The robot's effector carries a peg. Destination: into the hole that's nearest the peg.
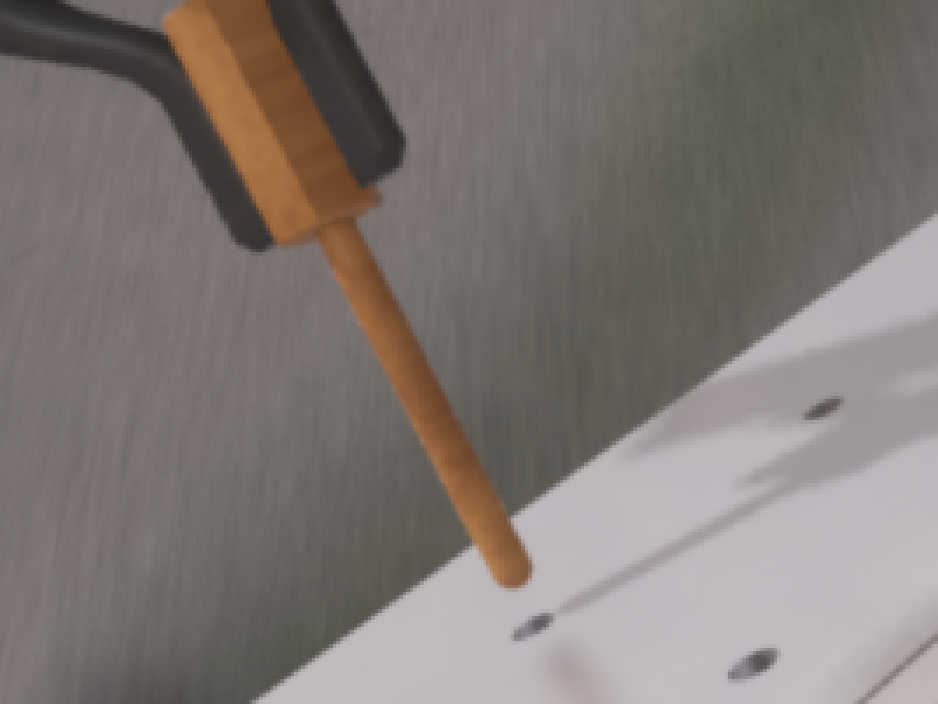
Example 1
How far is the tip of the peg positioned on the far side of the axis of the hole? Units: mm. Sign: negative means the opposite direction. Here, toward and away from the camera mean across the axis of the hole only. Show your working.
Tip at [521, 587], hole at [534, 626]
Gap along the axis ≈ 3.9 mm
Pushed straight in, it lands at [539, 619]
Its miss has a component of 3.0 px away from the camera
Scale that way ≈ 3.29 px/mm
Offset = 3.0 / 3.29 = 0.9 mm
Answer: 0.9
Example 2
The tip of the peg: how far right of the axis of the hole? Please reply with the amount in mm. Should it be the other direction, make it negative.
0.8
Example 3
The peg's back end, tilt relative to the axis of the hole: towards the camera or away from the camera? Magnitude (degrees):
away, 14°
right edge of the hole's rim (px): [556, 614]
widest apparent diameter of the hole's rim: 50 px
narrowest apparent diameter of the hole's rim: 16 px
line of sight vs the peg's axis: 86°
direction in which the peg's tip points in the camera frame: [0.46, 0.89, 0.04]
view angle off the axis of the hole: 71°
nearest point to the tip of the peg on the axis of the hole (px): [515, 593]
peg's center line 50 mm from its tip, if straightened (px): [274, 142]
